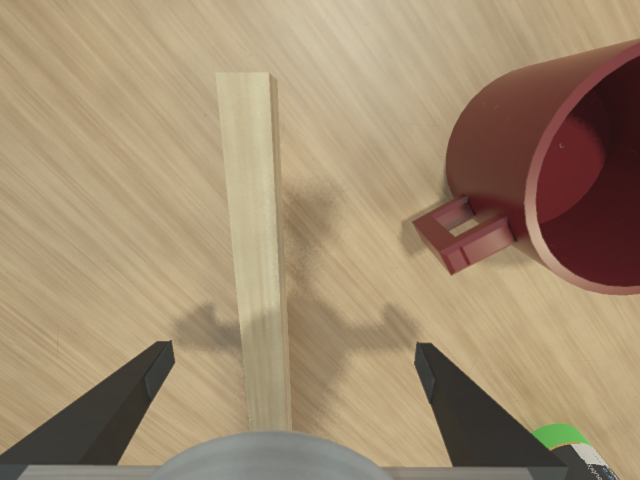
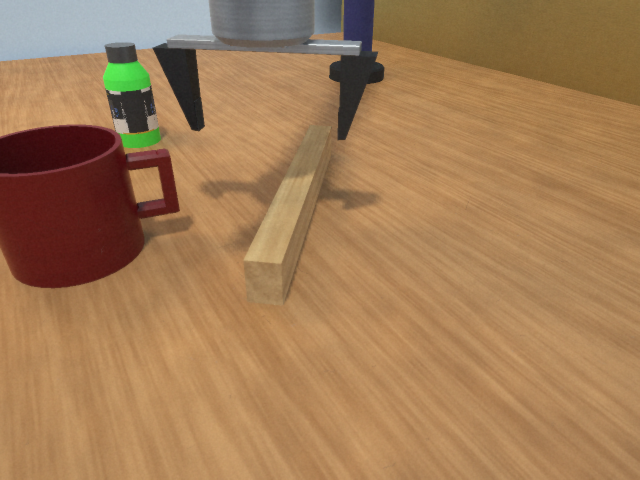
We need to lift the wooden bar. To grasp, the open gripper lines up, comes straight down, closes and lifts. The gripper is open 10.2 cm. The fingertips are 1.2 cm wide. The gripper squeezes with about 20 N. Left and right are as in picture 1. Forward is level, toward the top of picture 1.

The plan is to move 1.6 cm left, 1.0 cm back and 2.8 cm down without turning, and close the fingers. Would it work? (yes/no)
no
